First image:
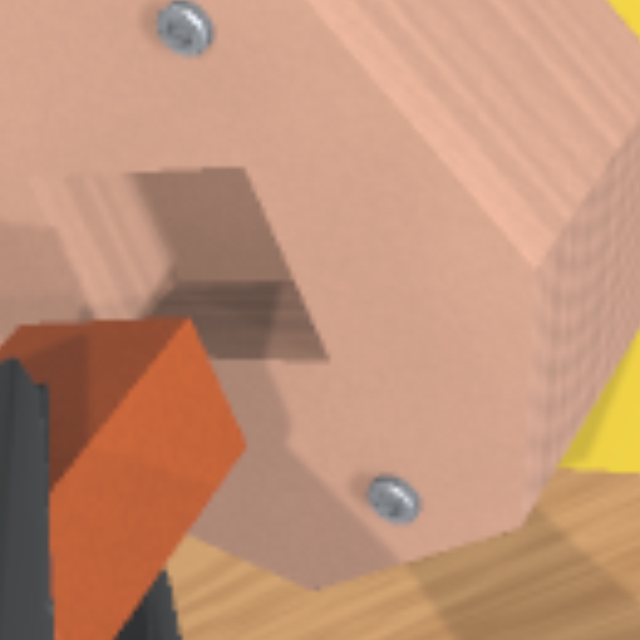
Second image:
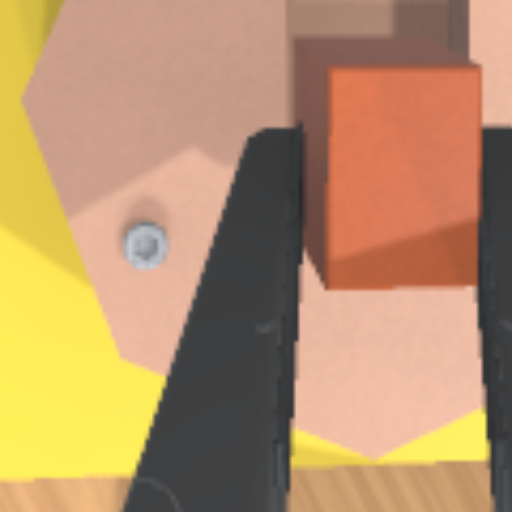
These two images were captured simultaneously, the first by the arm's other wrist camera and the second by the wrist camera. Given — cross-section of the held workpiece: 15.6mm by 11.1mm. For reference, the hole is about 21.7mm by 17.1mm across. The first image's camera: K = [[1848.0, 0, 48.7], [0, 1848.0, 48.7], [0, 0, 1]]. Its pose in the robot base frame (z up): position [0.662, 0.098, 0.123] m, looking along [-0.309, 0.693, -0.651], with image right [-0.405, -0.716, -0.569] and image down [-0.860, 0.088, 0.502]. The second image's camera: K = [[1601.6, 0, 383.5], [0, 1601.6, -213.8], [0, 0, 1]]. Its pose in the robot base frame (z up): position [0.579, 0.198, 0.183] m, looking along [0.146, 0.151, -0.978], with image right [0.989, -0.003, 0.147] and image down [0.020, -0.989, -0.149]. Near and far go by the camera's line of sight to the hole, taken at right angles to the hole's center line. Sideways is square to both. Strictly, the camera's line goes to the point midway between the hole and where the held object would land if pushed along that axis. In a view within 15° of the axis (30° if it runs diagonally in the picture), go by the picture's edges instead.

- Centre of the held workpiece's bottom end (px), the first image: [132, 381]
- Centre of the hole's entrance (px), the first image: [173, 267]
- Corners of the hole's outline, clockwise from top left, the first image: [27, 178], [243, 166], [330, 362], [112, 354]
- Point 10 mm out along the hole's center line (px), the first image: [101, 347]
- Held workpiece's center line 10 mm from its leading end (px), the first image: [62, 469]
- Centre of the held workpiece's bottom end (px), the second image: [355, 128]
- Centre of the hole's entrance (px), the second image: [378, 110]
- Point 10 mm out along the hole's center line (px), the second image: [395, 116]
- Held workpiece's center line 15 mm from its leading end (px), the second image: [384, 157]
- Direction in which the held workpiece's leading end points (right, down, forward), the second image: [-0.17, 0.06, 0.98]
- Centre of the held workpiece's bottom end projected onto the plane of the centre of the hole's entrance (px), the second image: [342, 122]
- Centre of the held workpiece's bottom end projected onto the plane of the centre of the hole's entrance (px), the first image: [200, 303]
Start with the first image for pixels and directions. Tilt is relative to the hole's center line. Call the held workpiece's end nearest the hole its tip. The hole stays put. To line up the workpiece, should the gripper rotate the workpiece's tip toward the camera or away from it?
Rotate the tip 5° toward the camera.
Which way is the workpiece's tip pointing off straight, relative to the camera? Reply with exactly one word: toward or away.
away
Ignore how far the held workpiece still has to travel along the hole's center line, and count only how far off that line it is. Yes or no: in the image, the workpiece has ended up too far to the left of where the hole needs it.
No
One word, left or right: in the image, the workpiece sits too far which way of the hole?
right
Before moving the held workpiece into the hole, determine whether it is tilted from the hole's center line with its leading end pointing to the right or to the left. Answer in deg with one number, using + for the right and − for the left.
-2
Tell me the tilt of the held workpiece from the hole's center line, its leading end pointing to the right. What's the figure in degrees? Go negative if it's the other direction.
-2
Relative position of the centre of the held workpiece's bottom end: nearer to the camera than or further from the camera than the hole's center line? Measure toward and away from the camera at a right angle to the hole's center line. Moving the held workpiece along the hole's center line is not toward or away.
Further
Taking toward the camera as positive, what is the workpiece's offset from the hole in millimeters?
-1 mm
